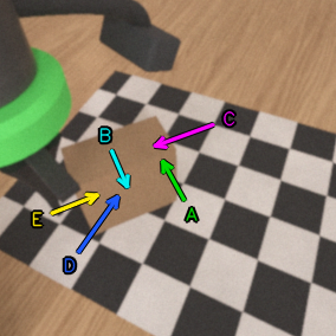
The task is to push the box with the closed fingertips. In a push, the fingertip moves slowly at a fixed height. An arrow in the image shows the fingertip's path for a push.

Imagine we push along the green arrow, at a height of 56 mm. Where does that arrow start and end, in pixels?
From (184, 199) to (163, 161)

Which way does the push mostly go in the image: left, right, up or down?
up

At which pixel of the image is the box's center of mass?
(124, 176)

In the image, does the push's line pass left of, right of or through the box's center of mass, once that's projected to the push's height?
Right of it

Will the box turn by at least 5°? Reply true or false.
true
